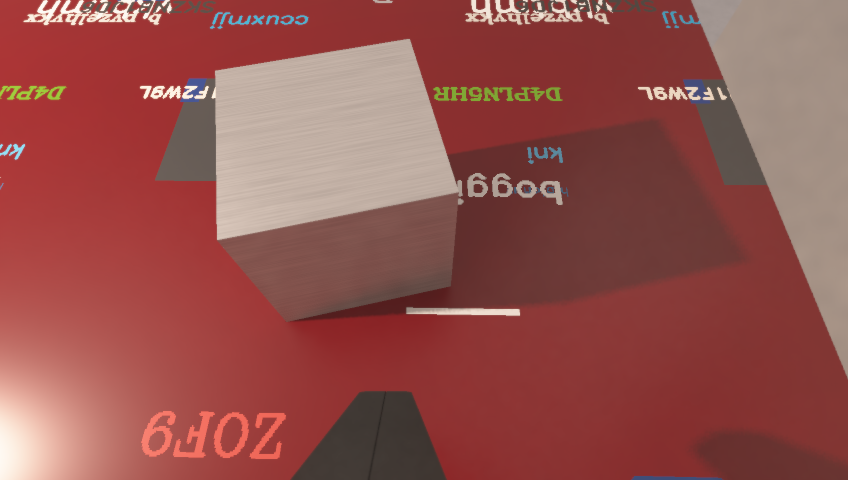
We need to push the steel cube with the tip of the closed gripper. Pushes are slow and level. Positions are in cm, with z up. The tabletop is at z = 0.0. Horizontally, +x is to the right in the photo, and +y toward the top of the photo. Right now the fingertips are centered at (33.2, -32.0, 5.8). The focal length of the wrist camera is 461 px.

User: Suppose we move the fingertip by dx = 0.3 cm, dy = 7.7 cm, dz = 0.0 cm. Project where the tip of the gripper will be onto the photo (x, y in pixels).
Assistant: (405, 131)

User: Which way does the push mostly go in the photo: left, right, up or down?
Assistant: up

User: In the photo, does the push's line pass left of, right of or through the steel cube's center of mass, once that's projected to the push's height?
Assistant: Right of it

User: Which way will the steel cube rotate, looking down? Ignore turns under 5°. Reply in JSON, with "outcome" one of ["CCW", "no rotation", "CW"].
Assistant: {"outcome": "CCW"}

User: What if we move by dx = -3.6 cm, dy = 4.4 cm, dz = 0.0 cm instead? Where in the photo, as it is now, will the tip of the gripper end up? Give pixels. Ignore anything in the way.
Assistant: (256, 230)

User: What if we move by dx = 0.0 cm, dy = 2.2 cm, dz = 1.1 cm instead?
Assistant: (385, 289)

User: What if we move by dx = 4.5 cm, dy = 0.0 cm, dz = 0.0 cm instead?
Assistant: (592, 401)

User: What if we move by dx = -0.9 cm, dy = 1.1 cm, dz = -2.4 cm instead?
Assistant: (361, 375)
